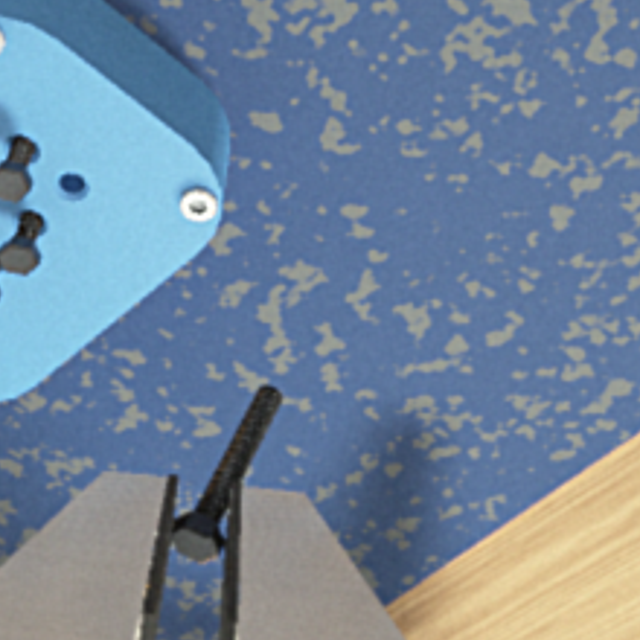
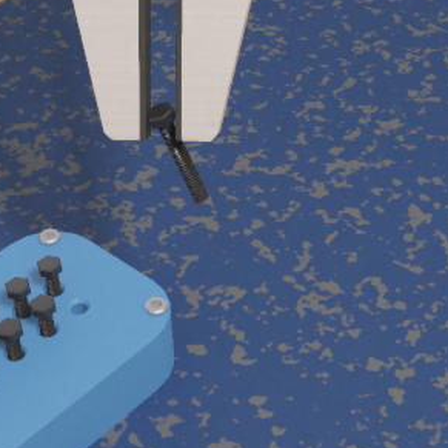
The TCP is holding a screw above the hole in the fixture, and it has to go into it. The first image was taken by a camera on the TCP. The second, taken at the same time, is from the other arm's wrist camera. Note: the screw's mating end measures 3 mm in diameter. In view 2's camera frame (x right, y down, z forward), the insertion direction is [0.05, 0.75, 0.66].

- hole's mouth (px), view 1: [70, 186]
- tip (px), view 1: [270, 394]
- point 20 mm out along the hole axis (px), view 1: [39, 292]
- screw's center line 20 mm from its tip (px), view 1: [194, 540]
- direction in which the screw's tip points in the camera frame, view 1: [0.38, -0.54, 0.75]
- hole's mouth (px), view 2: [78, 306]
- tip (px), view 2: [201, 198]
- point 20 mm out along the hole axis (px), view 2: [66, 232]
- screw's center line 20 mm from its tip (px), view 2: [160, 113]
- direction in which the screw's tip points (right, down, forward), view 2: [0.36, 0.69, 0.63]
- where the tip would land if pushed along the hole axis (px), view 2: [207, 315]
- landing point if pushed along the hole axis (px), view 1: [281, 217]
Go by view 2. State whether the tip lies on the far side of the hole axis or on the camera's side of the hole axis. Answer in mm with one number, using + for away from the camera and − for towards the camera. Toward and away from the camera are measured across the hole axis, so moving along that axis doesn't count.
-6.7
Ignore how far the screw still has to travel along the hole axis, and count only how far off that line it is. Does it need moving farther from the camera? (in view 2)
Yes.
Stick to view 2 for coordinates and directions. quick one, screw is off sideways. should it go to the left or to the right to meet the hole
to the left
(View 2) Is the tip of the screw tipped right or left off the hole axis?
right
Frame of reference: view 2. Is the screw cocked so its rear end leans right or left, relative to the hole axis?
left
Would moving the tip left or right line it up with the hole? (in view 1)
left
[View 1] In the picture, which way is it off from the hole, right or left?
right
